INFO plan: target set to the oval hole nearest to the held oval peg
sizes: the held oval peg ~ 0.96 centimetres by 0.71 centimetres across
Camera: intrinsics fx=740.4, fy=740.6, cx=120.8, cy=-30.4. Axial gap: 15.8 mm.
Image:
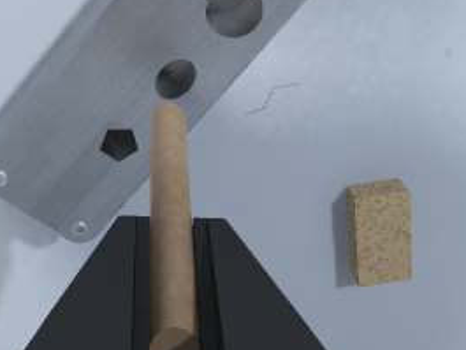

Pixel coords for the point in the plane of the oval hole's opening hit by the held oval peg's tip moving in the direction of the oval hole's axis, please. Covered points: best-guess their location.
(160, 86)
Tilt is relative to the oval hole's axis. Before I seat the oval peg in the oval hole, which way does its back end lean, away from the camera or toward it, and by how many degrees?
Away from the camera, by 4.9 degrees.
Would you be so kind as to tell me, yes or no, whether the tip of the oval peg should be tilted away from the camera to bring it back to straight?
Yes
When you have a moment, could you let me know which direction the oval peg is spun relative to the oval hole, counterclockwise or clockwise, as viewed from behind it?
Counterclockwise
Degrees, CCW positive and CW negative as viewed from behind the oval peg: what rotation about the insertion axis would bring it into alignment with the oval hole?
-38.1°
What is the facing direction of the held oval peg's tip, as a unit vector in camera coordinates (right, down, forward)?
[0.04, -0.41, 0.91]
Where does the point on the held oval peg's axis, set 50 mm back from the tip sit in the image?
(174, 331)
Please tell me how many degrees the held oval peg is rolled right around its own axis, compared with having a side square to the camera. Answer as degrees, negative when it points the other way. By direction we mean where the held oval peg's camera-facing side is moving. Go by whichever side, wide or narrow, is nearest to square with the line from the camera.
2.7
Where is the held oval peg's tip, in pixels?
(168, 122)
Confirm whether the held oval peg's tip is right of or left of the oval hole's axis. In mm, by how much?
left, 4 mm
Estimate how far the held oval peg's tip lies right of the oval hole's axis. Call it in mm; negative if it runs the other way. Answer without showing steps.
-4
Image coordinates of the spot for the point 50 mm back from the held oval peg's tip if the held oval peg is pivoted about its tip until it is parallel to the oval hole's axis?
(206, 301)
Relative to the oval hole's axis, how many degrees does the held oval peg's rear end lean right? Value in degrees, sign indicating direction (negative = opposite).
-6.4
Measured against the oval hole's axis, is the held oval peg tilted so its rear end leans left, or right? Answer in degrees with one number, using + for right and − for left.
-6.4
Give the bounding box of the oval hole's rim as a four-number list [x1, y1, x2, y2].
[154, 59, 196, 99]
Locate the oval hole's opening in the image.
(175, 79)
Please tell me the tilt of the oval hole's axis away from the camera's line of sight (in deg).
27.3 degrees
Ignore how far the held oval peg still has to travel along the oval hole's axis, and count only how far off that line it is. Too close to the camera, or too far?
Too far.
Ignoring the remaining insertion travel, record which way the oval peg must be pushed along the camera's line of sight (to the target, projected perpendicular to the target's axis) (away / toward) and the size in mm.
Toward, 1 mm
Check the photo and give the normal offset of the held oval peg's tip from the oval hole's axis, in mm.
4 mm
